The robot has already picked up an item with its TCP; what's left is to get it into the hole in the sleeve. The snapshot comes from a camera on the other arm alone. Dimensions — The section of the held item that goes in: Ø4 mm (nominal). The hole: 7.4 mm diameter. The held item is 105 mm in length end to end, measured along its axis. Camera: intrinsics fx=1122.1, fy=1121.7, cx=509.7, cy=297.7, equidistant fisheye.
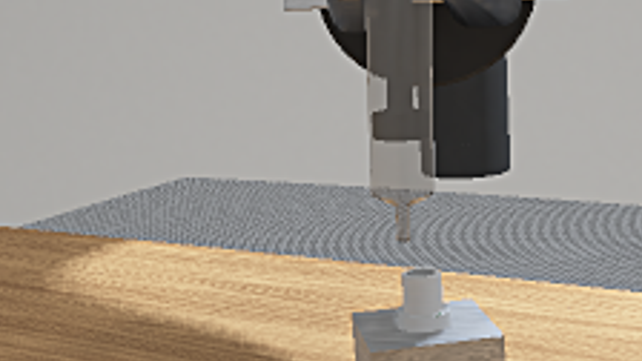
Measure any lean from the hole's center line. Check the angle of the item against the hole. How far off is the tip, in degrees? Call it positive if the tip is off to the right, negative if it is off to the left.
-2°

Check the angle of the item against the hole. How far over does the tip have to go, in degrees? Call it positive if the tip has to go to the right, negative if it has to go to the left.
+2°

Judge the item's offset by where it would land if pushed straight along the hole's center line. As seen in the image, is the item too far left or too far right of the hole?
Too far left

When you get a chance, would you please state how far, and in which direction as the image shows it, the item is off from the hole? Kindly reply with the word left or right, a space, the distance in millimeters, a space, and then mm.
left 3.7 mm

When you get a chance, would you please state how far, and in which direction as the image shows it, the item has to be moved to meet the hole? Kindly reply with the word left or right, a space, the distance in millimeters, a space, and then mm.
right 3.7 mm
